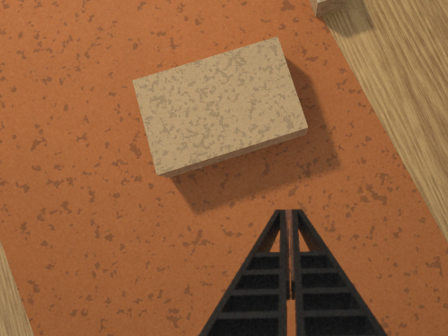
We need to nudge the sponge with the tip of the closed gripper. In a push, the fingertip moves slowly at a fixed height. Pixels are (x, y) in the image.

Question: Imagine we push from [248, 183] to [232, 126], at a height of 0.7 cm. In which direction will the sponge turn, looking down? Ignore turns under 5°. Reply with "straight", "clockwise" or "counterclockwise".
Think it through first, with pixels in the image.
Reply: In the image, it goes mostly up.
The center of mass is at [222, 108].
The push's line passes through the center of mass.
Pushing up, through the center of mass, slides it with almost no turn.
Answer: straight
